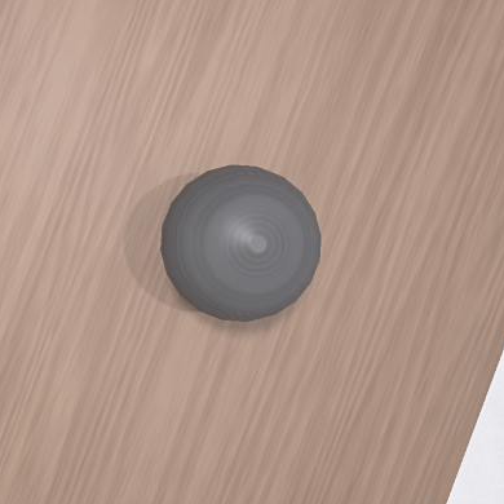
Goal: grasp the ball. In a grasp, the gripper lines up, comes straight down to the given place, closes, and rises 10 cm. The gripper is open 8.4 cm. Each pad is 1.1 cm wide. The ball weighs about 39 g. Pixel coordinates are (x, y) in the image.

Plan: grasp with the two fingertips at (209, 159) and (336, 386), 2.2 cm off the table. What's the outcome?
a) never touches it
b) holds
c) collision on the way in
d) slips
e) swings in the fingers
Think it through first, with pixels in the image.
Way in: clear.
The fingers overlap it by 2.7 cm from their tips.
Width at the pads: 4.9 cm
Once gripped, the pads press on it head-on.
Weight: about 39 g
Center of mass: (238, 242), 0.6 cm horizontally from the middle of where it's gripped
The pads can hold that.
Answer: b
